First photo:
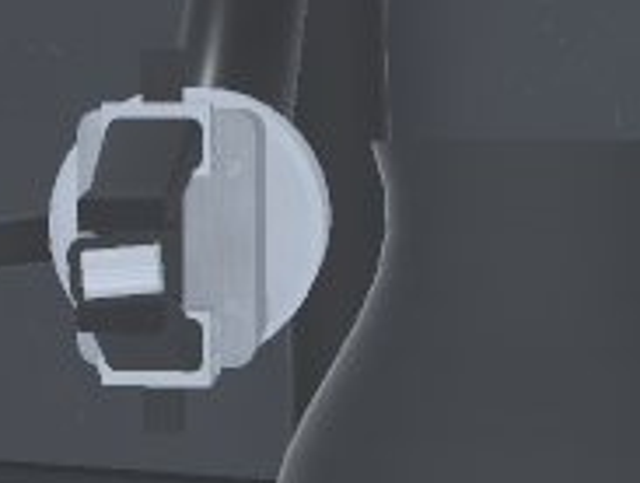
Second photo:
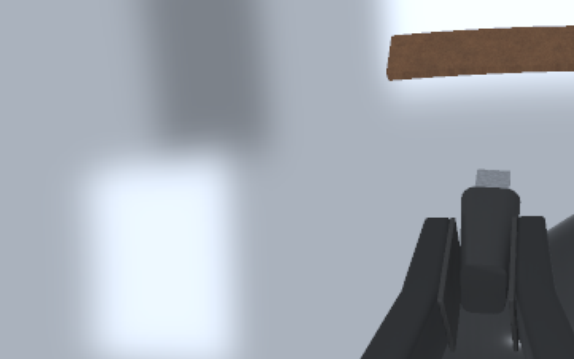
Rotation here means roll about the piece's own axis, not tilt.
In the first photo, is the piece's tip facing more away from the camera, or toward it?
Toward
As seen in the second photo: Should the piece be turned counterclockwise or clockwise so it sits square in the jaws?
Counterclockwise
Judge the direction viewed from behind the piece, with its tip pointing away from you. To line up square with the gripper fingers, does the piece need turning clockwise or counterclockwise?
Counterclockwise
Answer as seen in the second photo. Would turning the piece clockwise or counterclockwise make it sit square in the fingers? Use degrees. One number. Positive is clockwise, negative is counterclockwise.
-6
